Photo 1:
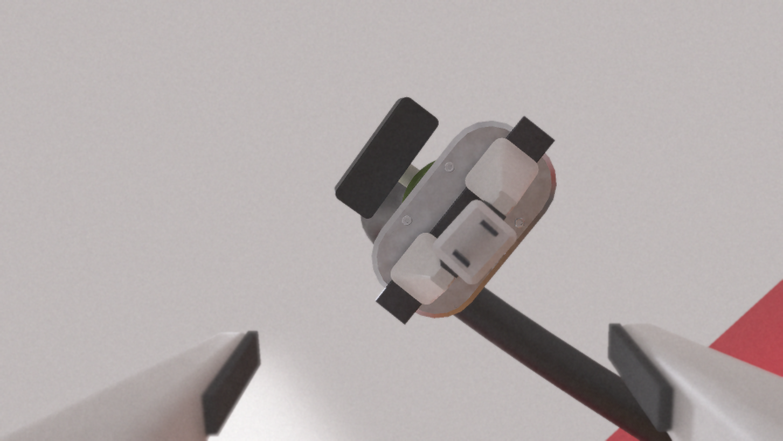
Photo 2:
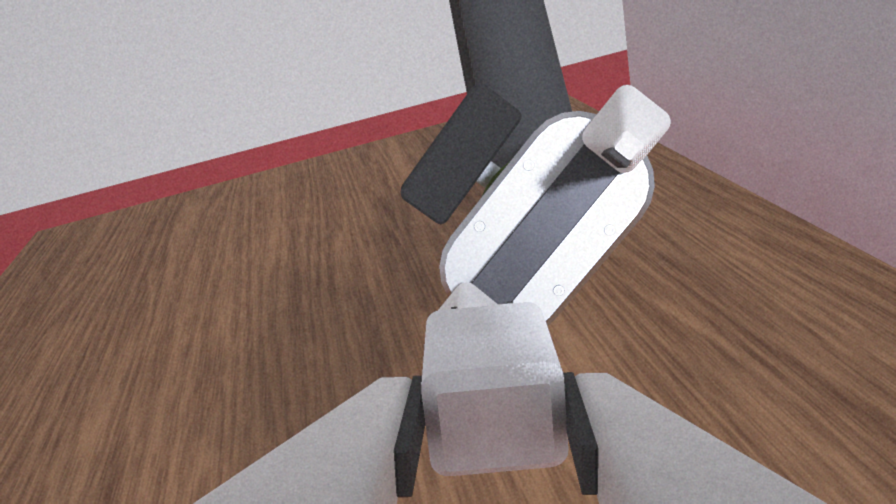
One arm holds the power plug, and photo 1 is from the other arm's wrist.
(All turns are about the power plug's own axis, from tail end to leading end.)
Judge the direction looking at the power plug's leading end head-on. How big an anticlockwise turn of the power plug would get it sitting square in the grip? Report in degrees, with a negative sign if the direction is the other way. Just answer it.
+3

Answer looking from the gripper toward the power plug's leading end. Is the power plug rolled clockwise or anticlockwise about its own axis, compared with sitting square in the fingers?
Anticlockwise

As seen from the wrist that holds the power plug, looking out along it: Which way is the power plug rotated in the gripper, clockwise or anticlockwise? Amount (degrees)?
3 degrees anticlockwise
